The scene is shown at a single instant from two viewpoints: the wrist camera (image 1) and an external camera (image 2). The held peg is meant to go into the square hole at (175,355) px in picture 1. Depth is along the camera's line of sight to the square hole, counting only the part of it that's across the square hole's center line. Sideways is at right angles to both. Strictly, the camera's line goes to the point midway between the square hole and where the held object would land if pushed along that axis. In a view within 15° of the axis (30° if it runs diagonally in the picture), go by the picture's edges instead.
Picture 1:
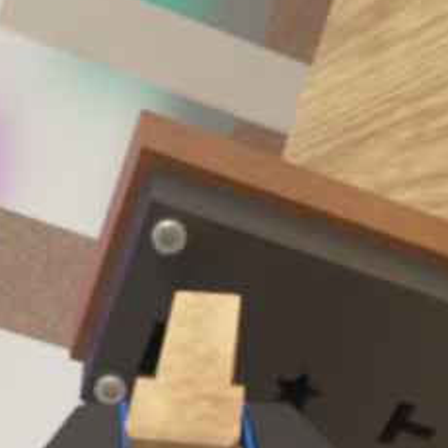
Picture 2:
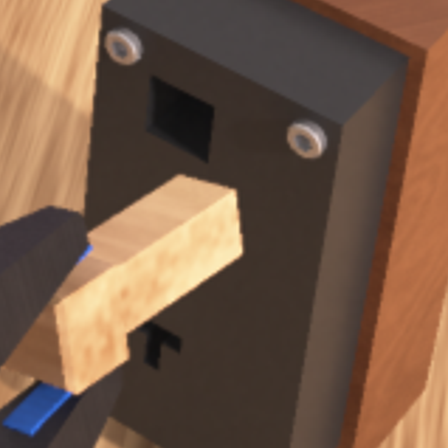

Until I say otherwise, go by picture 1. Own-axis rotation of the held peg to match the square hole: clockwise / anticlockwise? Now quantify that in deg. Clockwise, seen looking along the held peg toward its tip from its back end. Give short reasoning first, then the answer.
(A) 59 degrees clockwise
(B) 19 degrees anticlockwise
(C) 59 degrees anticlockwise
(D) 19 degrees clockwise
Across its tip, its midline runs from (176, 319) to (237, 323)
Matched to the square hole, that would run from (178, 310) to (235, 332)
So it's rolled about 19° anticlockwise
So: D
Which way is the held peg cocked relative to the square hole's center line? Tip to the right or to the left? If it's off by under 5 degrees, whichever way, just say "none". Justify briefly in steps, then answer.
Tip at (206, 321)
30 mm back along its center line: (189, 418)
If it were straight, that would be at (219, 409)
The difference has a component of 30.1 px to the left
At about 6.52 px/mm, that's 30.1 / 6.52 = 4.6 mm
Its back end leans asin(4.6 / 30) = 9° that way, so its tip points to the right
So: right
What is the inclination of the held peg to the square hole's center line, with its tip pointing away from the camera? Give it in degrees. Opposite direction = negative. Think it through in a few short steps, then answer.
If it were straight, the held peg would be seen about 27° from end-on
It's seen about 30° from end-on
Its back end leans 30 - 27 = 3° further from the camera, so its tip points nearer to the camera
So: -3
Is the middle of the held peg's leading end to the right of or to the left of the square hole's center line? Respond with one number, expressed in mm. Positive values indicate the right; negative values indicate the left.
6.8
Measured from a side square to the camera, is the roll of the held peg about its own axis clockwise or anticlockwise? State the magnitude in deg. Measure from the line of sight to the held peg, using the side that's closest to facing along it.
6 degrees anticlockwise
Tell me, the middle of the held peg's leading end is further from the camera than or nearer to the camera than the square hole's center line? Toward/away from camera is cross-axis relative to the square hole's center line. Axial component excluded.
nearer
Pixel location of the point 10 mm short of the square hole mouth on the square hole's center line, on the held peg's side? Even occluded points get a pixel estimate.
(176, 379)
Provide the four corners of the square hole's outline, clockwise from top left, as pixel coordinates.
(156, 319), (215, 338), (192, 389), (135, 371)
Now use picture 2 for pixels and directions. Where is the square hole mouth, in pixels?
(179, 118)
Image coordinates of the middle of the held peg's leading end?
(210, 214)
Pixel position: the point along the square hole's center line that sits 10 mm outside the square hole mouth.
(146, 150)
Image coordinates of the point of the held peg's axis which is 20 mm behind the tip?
(131, 266)
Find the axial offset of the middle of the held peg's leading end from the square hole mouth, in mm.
16.3
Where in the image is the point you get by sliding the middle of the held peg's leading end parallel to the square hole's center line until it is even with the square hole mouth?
(264, 159)
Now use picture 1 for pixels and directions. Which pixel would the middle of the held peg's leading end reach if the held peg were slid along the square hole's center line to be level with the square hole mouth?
(201, 284)
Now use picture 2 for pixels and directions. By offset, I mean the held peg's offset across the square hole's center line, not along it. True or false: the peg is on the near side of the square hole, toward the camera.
True
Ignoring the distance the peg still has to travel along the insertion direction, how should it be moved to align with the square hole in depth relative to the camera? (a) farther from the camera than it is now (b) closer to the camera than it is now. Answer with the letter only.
a
